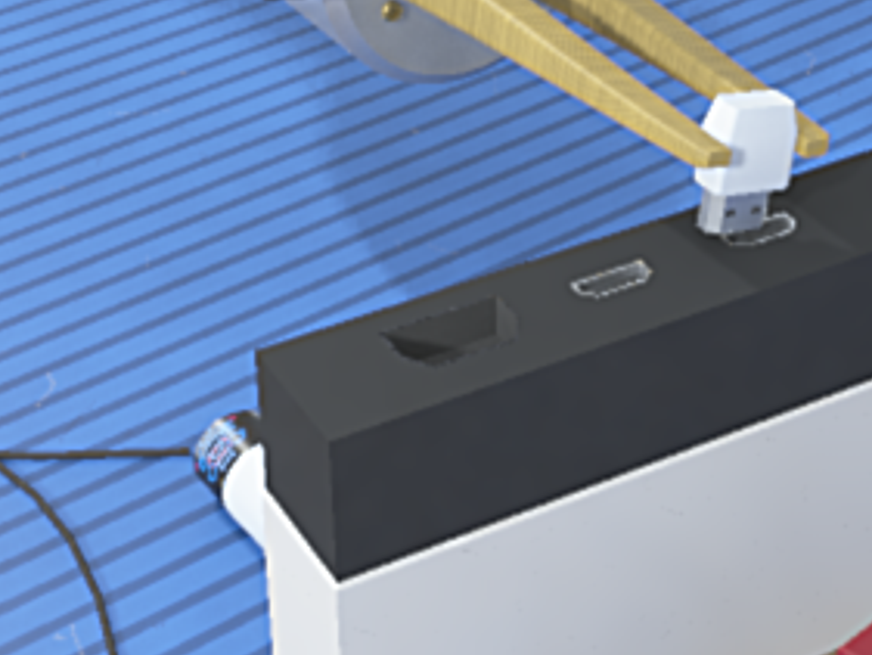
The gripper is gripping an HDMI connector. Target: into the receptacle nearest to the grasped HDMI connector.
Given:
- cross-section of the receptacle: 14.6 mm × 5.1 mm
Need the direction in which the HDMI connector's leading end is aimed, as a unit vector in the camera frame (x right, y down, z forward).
[-0.14, 0.93, 0.35]

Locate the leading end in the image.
(733, 226)

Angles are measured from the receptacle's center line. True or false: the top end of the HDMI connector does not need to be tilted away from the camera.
True

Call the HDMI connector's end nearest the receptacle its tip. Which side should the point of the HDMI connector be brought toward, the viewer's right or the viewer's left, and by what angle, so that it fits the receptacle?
The viewer's right, 7°

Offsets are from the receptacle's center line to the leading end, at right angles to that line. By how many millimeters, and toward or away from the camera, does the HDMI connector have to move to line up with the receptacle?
3.5 mm away from the camera.

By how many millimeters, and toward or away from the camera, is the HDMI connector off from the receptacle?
3.5 mm toward the camera.

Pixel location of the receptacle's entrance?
(760, 231)

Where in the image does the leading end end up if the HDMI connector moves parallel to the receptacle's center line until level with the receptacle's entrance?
(732, 239)

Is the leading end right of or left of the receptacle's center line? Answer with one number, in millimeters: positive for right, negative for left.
-5.4

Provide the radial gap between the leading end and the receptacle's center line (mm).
6.4 mm
